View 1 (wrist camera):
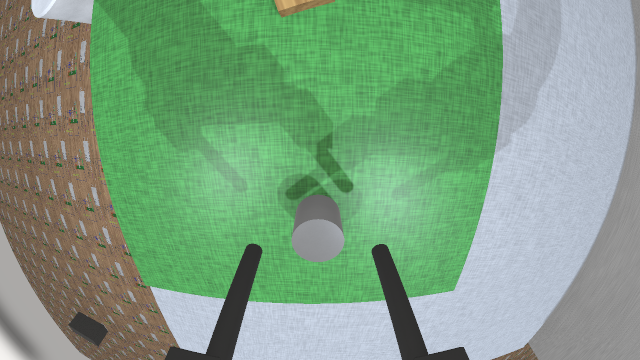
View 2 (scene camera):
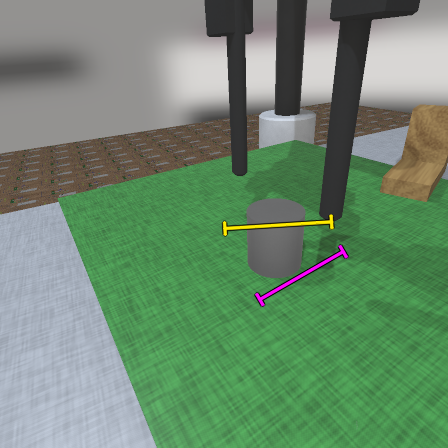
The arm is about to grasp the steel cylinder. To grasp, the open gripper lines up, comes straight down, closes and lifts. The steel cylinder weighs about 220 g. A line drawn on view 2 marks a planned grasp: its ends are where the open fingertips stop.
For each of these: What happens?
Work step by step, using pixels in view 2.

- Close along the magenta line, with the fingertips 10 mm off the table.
Open fingertips: (259, 299) and (343, 251)
Way in: clear.
Between the pads: nothing. They close 7 mm to the side of it.
Answer: The fingers miss it, and close on air.
